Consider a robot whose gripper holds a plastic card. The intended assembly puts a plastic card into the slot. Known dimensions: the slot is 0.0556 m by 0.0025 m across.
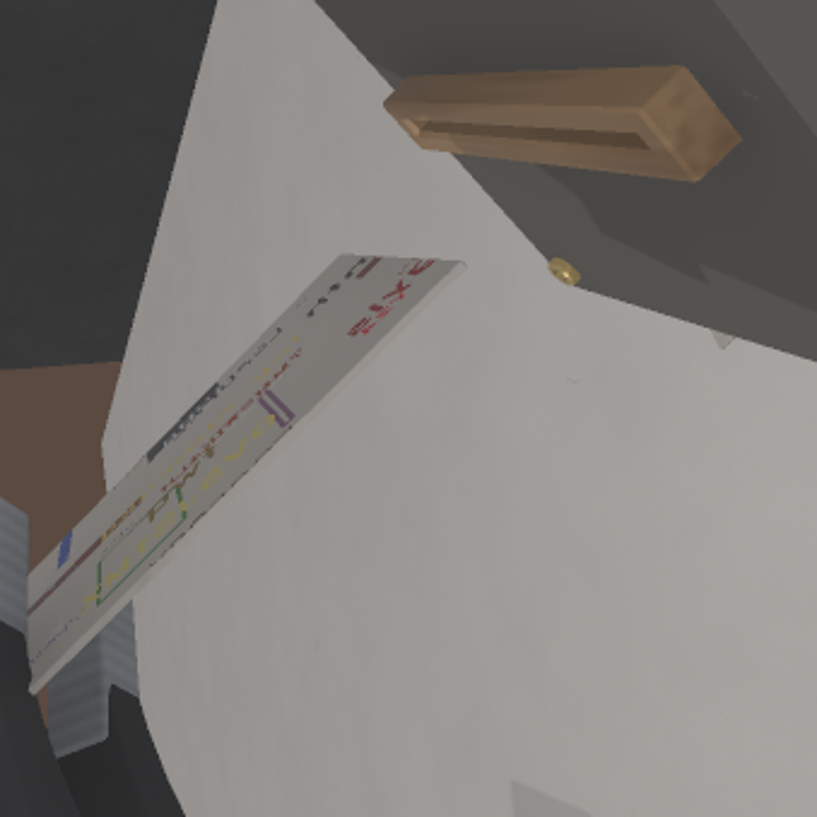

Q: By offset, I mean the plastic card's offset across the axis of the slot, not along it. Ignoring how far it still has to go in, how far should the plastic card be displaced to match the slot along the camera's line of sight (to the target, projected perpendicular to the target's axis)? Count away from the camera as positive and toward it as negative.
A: +8.2 mm
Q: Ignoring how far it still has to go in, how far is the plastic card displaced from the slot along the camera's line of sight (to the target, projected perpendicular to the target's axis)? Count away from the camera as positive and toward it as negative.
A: -8.2 mm
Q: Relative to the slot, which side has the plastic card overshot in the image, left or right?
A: Right
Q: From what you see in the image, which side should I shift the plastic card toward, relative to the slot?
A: The left
